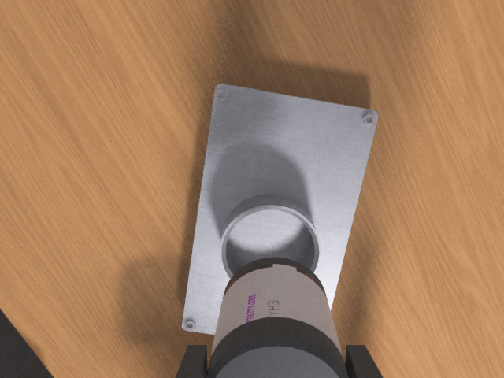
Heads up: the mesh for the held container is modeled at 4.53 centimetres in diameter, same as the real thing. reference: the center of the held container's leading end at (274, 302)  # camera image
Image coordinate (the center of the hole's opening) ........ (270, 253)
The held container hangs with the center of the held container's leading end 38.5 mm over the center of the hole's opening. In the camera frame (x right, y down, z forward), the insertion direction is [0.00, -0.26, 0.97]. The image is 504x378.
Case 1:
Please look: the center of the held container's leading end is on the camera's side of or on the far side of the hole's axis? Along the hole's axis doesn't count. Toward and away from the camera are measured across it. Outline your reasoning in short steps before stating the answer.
Leading end at (274, 302), hole at (270, 253)
Gap along the axis ≈ 38.5 mm
Pushed straight in, it lands at (270, 264)
Its miss has a component of 10.4 px away from the camera
Scale that way ≈ 1.74 px/mm
Offset = 10.4 / 1.74 = 6.0 mm
So: far side
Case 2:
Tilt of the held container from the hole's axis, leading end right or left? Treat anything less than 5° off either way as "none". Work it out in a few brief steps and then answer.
Leading end at (274, 302)
30 mm back along its center line: (275, 346)
If it were straight, that would be at (279, 345)
The difference has a component of 3.4 px left
At about 2.73 px/mm, that's 3.4 / 2.73 = 1.2 mm
Its tail end leans asin(1.2 / 30) = 2° that way, so its leading end points right
So: none
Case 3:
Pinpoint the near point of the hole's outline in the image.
(265, 211)
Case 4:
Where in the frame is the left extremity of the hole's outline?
(225, 258)
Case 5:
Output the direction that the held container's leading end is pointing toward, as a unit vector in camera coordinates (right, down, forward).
[0.04, -0.26, 0.97]
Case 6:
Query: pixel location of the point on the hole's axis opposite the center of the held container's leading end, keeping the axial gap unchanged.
(274, 290)
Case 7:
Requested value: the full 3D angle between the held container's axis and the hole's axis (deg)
2°
